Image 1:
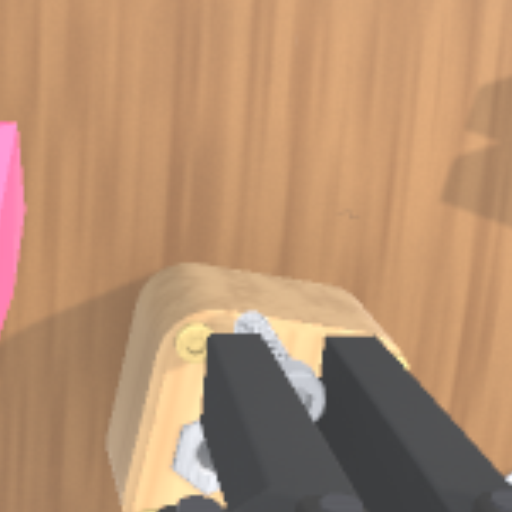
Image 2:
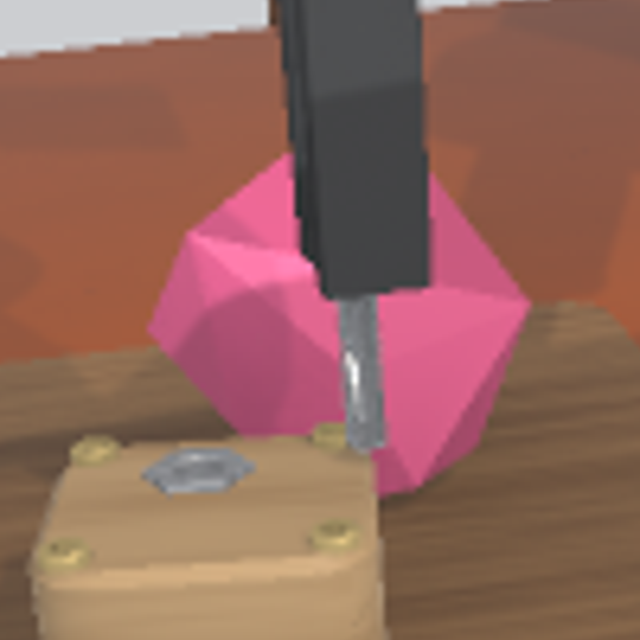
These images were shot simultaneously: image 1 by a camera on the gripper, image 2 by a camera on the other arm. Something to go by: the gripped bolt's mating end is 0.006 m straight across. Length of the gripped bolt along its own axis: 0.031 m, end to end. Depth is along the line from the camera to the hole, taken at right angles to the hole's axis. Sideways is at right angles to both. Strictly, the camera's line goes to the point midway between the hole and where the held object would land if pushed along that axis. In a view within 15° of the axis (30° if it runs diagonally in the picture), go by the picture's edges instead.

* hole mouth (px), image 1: (217, 455)
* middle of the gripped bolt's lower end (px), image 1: (250, 327)
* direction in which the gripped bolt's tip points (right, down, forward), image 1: [0.01, -0.37, 0.93]
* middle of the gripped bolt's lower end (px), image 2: (367, 443)
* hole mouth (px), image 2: (198, 465)
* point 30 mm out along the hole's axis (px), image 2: (175, 264)
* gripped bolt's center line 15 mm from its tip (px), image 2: (359, 344)
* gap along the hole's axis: 1.6 mm
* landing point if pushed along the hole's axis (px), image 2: (367, 453)
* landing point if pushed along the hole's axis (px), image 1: (248, 323)

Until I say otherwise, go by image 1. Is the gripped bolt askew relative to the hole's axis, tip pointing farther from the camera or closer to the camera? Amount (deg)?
Can't tell exactly from this view: probably between 23 degrees closer and 16 degrees farther. A closer look or another angle would help.
